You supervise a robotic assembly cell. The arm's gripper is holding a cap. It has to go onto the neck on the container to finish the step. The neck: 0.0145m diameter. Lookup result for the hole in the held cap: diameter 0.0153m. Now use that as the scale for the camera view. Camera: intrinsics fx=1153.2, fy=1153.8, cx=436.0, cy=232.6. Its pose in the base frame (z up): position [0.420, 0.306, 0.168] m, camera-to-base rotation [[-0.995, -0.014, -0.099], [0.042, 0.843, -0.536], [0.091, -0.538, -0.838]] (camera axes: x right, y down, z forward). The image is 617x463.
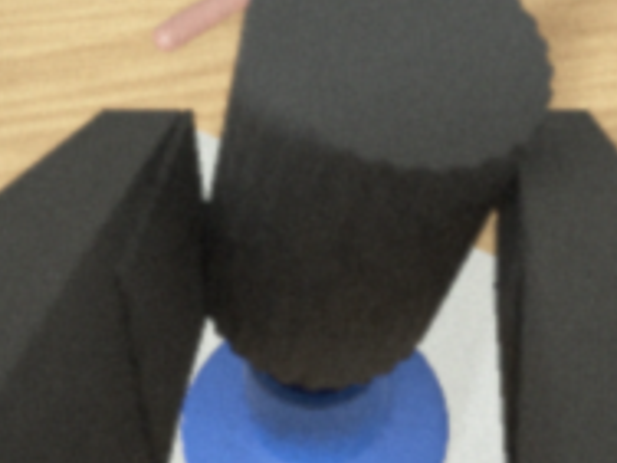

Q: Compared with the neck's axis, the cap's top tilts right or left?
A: right

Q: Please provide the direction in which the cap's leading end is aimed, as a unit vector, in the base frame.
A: [0.18, 0.03, -0.98]

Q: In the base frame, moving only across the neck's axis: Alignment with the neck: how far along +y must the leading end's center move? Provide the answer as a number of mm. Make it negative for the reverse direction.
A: 0.0

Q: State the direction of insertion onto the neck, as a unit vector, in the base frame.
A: [0.00, 0.00, -1.00]

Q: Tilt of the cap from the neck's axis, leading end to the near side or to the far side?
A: near side
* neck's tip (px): [317, 337]
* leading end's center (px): [318, 279]
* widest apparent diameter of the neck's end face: 154 px
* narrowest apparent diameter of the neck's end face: 136 px
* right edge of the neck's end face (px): [394, 338]
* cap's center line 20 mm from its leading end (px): [370, 136]
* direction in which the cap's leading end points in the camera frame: [-0.27, 0.55, 0.79]
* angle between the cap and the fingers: 69°
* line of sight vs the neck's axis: 27°
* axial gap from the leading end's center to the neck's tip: 10.9 mm
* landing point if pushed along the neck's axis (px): [317, 337]
